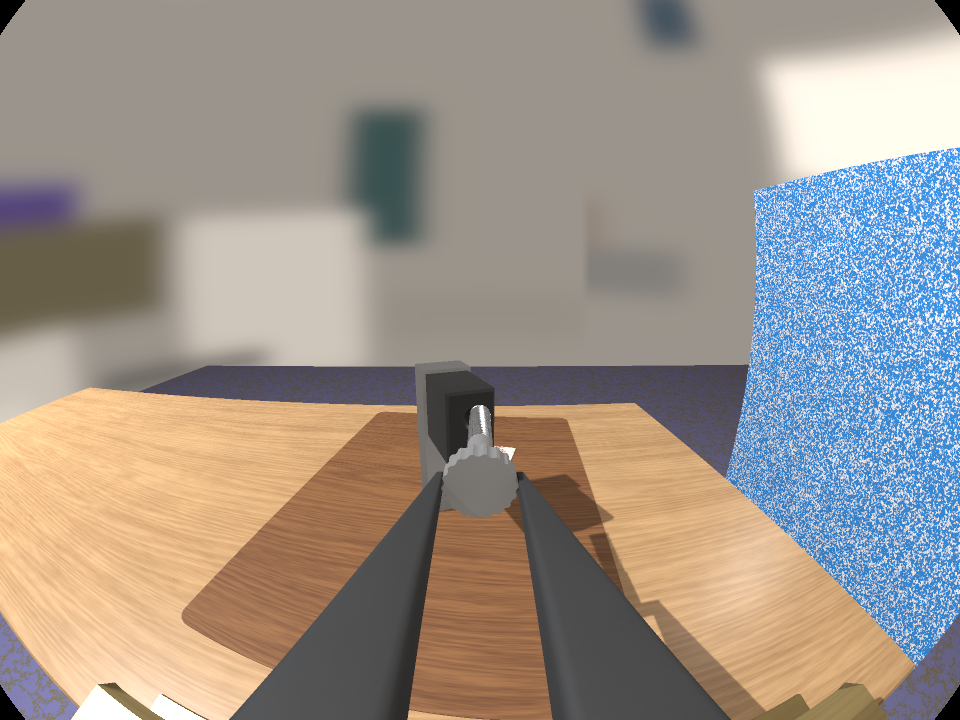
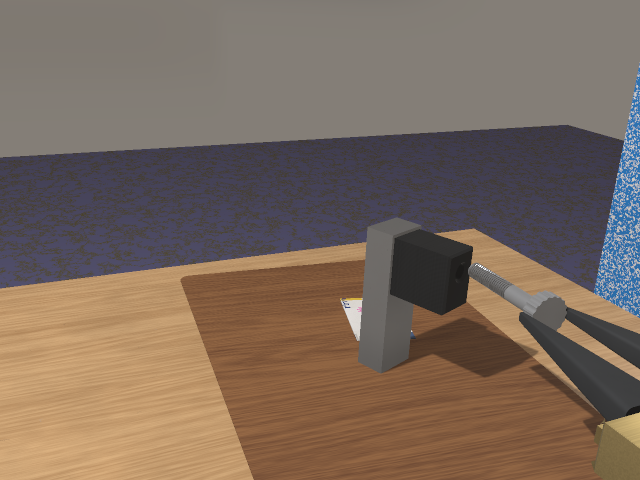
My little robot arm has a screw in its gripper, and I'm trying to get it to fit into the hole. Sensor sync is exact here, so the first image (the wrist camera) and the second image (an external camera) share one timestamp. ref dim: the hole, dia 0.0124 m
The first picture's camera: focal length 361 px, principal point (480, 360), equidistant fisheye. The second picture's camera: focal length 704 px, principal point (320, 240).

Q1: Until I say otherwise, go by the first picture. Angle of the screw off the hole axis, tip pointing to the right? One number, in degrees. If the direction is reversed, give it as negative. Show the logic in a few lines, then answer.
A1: Tip at (480, 414)
50 mm back along its center line: (480, 453)
If it were straight, that would be at (520, 449)
The difference has a component of 38.0 px to the left
At about 2.05 px/mm, that's 38.0 / 2.05 = 18.5 mm
Its rear end leans asin(18.5 / 50) = 22° that way, so its tip points to the right
So: 22
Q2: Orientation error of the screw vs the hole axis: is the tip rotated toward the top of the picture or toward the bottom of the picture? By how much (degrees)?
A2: 0°
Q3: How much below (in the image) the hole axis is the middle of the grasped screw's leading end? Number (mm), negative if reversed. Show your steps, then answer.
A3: Tip at (480, 414), hole at (474, 417)
Gap along the axis ≈ 10.7 mm
Pushed straight in, it lands at (473, 408)
Its miss has a component of 9.3 px toward the top of the picture
Scale that way ≈ 1.55 px/mm
Offset = 9.3 / 1.55 = 6.0 mm
So: -6.0
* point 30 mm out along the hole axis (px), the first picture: (494, 436)
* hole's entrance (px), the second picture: (461, 272)
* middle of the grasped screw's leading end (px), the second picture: (474, 269)
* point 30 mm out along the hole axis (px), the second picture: (497, 285)
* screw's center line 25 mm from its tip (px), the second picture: (495, 283)
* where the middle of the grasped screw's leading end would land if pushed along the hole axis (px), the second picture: (461, 265)
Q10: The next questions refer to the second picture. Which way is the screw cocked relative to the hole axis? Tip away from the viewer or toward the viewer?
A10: away
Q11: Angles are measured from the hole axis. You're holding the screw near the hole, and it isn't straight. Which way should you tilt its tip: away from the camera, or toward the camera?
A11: toward
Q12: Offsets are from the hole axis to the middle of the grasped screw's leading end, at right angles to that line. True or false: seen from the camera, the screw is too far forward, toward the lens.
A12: True
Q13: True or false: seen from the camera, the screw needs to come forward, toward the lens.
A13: False
